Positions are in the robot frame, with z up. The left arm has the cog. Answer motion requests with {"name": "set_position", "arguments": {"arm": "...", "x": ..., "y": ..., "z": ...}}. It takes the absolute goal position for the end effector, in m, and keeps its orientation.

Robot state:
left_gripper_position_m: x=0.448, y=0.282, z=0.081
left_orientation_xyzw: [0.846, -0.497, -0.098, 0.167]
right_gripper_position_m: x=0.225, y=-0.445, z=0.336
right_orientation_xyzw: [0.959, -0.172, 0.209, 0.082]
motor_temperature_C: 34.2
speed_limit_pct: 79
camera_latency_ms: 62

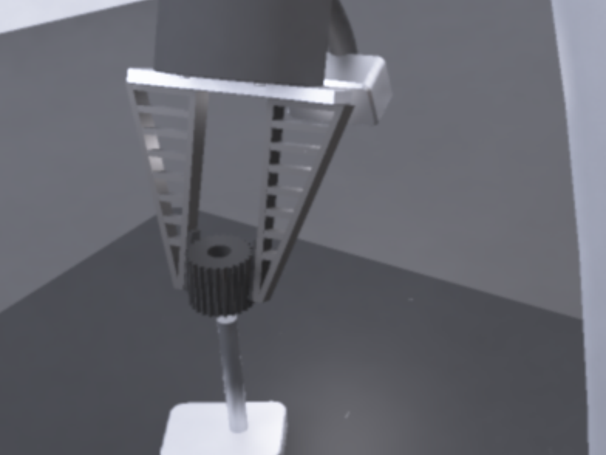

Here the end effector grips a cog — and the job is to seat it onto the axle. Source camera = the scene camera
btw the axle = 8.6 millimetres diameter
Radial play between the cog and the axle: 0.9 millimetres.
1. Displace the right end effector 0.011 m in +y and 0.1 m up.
{"name": "set_position", "arguments": {"arm": "right", "x": 0.225, "y": -0.434, "z": 0.436}}
